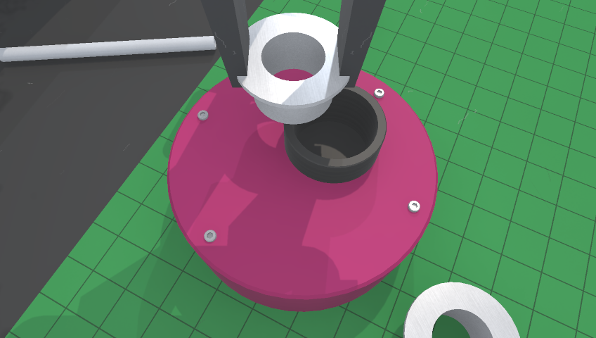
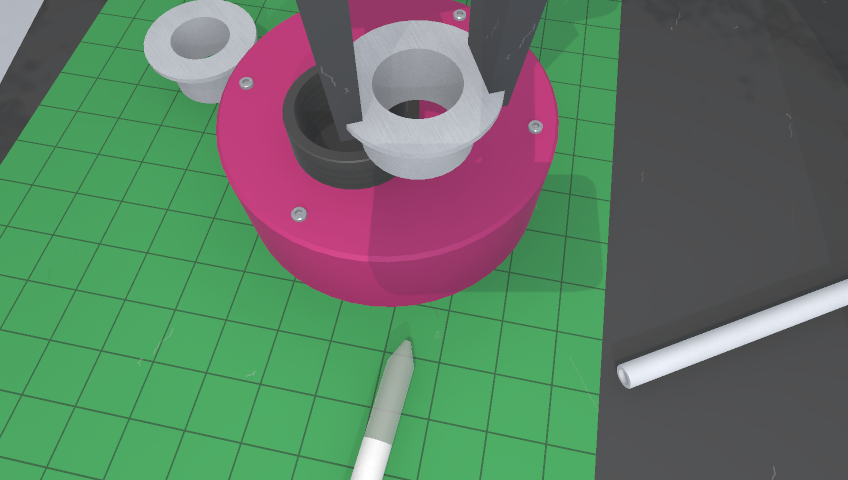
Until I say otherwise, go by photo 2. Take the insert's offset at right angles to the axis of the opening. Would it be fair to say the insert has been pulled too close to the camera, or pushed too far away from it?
pulled

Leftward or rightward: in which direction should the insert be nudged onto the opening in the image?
Leftward
